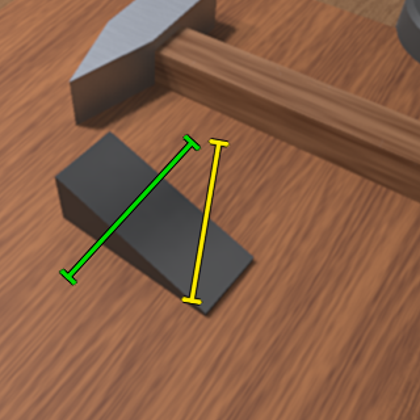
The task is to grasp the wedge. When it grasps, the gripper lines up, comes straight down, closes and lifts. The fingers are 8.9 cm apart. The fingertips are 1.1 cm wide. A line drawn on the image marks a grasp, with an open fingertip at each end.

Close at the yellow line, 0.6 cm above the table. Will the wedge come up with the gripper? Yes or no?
No
